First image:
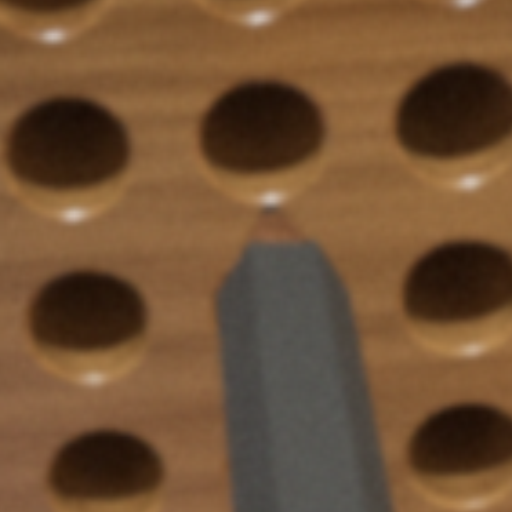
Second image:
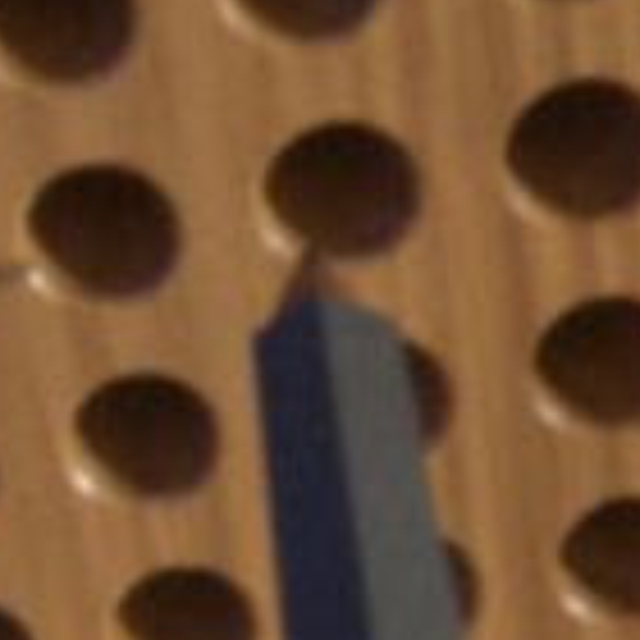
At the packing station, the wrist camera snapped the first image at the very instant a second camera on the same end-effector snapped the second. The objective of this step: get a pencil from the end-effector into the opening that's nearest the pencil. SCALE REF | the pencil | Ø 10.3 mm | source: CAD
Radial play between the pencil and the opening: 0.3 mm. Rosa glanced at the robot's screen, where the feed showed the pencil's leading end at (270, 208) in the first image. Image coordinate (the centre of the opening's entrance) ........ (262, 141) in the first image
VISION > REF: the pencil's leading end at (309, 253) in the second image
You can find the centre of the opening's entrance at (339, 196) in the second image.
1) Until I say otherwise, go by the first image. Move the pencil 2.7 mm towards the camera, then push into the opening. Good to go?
Yes. It's already straight, so go ahead.

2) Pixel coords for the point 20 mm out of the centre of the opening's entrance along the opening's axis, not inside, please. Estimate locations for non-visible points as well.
(276, 247)

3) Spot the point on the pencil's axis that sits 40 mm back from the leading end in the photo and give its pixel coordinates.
(308, 478)

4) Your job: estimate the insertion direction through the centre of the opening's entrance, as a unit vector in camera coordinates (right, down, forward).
[0.02, -0.44, 0.90]

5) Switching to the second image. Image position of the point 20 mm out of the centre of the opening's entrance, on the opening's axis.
(366, 334)

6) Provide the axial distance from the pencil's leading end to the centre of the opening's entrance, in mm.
7.7 mm

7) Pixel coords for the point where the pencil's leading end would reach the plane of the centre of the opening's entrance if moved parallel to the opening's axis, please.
(301, 203)

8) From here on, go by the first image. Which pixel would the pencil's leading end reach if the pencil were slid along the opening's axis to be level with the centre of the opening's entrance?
(265, 169)
